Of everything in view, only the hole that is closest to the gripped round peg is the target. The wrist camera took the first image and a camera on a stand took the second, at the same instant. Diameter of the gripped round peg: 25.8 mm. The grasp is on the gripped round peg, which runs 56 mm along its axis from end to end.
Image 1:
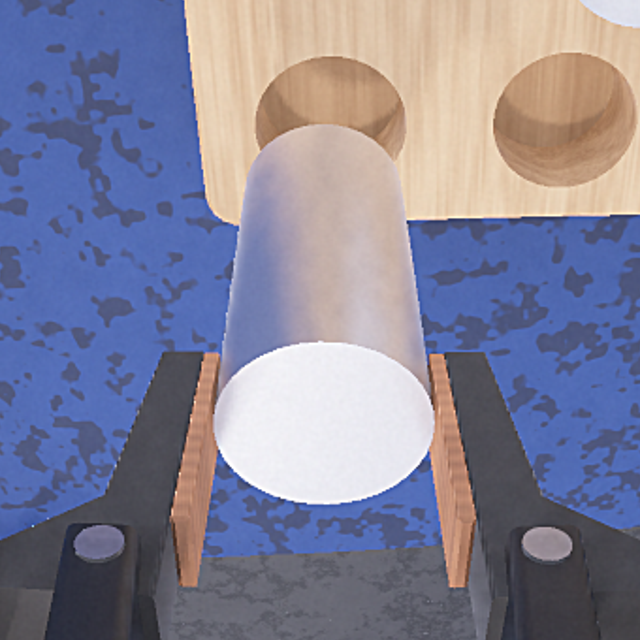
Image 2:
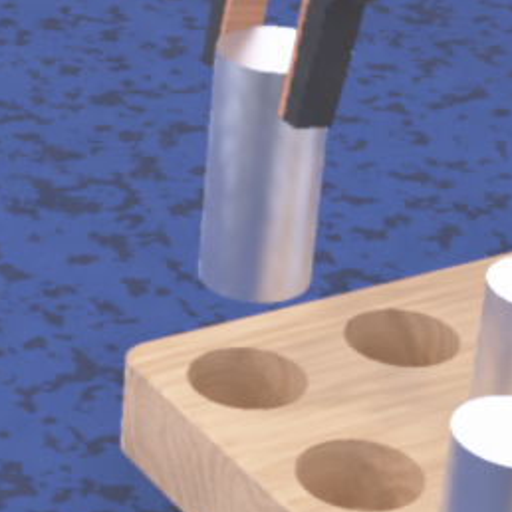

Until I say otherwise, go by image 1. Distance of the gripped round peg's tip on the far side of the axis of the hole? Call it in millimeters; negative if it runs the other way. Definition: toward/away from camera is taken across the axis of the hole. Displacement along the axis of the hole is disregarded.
0.0
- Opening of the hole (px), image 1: (330, 127)
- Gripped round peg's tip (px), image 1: (323, 195)
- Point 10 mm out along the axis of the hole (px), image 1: (331, 150)
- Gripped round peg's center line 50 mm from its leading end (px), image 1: (323, 396)
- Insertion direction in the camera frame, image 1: [0.01, -0.58, 0.82]
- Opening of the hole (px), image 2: (247, 377)
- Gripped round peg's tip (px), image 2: (253, 275)
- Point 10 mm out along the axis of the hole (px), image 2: (250, 341)
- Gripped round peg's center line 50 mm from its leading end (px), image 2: (273, 73)
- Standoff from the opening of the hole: 26.8 mm
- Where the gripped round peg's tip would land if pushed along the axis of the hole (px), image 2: (244, 375)
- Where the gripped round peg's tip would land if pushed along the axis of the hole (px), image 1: (323, 127)
